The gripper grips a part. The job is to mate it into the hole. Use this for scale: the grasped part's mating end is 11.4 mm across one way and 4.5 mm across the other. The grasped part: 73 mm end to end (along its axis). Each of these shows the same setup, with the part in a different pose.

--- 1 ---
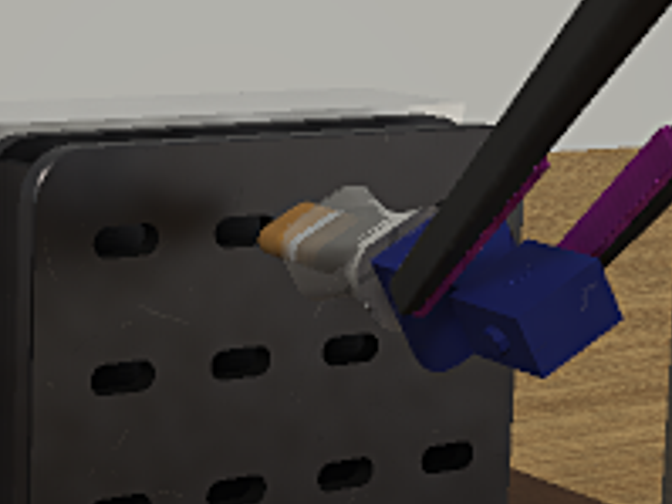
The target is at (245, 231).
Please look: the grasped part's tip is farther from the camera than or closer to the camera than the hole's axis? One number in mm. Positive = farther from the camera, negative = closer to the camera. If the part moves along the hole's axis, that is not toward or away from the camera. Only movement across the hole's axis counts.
-0.7

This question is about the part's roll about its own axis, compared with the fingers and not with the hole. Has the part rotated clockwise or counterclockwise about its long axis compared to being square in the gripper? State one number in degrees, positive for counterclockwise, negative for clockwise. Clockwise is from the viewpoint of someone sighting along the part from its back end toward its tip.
30

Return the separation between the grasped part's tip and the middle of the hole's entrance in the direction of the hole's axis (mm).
11.2

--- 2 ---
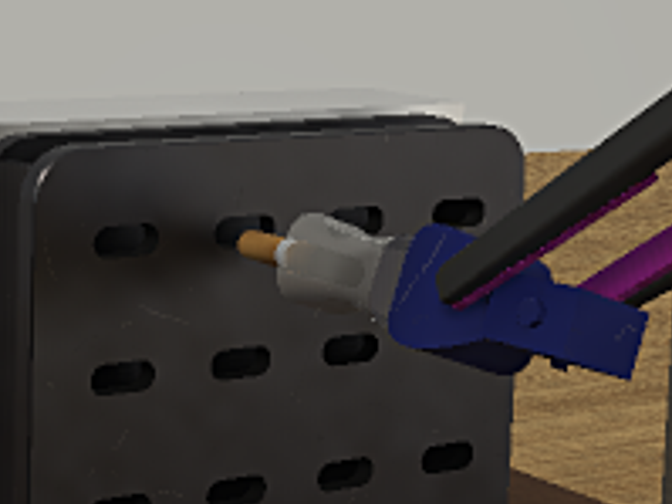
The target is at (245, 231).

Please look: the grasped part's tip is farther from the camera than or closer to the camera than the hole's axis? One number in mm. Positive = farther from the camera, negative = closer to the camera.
-0.4

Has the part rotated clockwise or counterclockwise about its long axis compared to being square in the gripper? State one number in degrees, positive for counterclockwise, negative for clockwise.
3

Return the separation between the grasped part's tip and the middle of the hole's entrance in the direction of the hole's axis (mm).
6.6

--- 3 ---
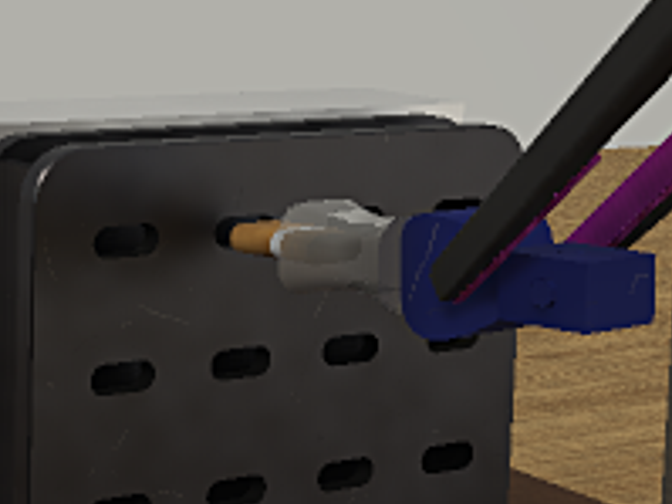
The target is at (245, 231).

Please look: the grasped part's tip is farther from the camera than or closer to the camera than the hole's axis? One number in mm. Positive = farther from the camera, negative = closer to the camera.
-2.3

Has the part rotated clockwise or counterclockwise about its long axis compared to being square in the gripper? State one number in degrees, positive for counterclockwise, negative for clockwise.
0

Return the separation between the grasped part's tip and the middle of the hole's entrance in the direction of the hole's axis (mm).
6.2

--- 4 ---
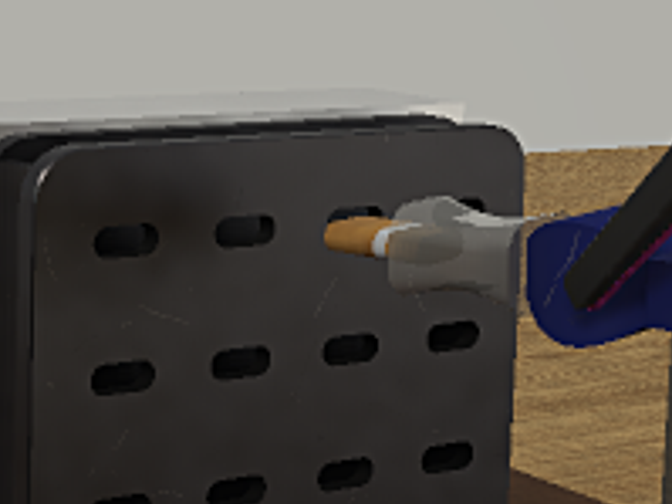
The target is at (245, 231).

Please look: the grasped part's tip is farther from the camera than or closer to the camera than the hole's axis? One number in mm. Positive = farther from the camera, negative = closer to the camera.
4.7

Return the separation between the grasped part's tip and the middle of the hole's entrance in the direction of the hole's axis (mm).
19.3

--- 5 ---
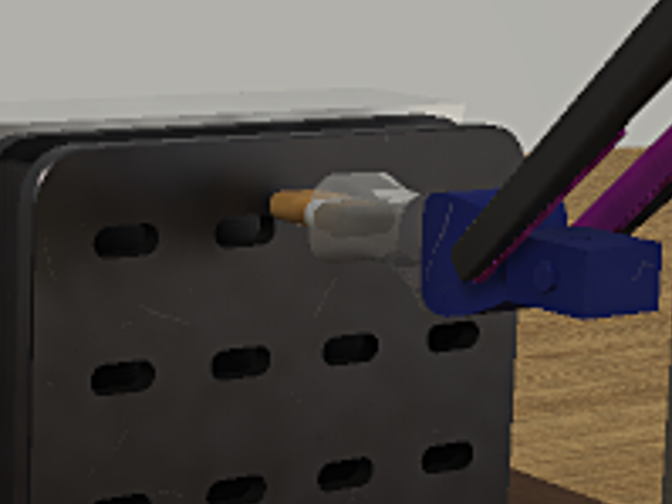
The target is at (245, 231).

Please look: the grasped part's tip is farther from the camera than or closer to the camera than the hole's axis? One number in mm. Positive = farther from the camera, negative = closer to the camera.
6.5

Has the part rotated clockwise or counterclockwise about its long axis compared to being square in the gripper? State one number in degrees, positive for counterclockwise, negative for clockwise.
0

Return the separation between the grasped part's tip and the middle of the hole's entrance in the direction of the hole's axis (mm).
3.0
